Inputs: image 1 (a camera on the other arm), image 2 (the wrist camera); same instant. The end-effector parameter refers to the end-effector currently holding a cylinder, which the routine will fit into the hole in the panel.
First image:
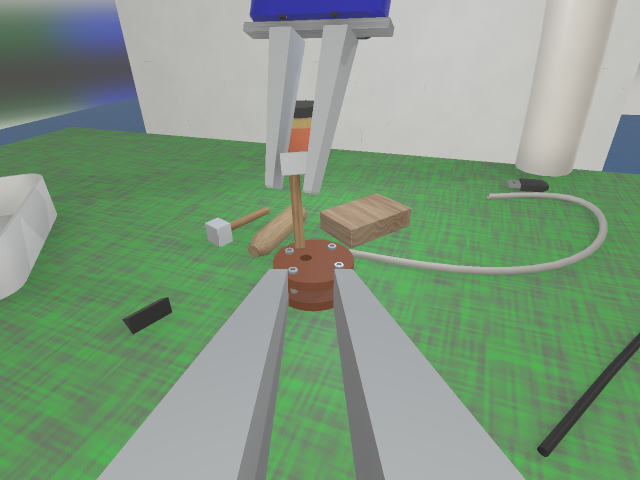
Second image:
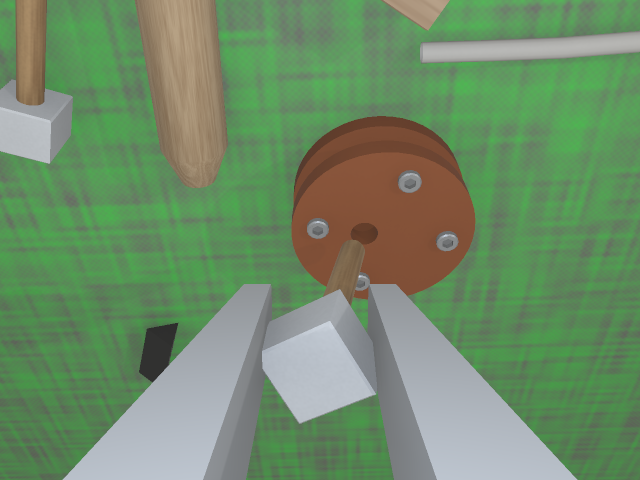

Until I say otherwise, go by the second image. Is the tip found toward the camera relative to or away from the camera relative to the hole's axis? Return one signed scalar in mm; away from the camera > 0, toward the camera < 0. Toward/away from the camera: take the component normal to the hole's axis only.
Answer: 0.1
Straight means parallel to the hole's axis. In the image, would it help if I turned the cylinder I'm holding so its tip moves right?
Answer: No
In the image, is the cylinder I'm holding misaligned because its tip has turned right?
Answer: Yes
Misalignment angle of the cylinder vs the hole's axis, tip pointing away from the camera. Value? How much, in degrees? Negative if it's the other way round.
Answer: 17
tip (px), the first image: (300, 247)
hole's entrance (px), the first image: (305, 257)
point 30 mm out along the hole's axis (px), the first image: (304, 218)
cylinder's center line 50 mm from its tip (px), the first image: (294, 172)
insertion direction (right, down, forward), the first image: [0.03, 0.87, 0.49]
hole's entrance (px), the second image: (364, 233)
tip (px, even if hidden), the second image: (352, 250)
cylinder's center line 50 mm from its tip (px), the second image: (324, 341)
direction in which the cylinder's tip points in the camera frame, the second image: [0.17, -0.36, 0.92]
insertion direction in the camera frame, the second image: [0.00, -0.61, 0.79]
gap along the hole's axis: 7.4 mm
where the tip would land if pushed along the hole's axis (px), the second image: (351, 235)
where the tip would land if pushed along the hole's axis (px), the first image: (300, 257)
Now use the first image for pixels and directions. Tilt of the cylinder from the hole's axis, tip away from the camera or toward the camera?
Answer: toward
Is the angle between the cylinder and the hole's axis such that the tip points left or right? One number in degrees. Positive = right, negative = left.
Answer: 2
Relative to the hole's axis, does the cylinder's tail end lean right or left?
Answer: left
